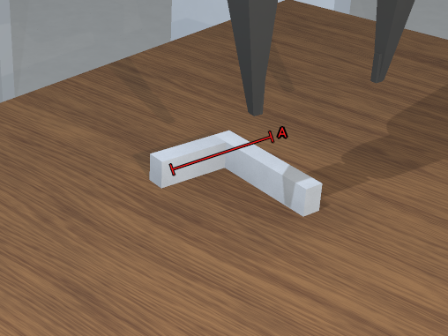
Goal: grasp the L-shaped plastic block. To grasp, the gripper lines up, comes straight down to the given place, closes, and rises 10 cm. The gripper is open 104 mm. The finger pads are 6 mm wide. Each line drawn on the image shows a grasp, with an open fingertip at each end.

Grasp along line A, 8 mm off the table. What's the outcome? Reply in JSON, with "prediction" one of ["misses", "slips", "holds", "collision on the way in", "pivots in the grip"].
{"prediction": "collision on the way in"}
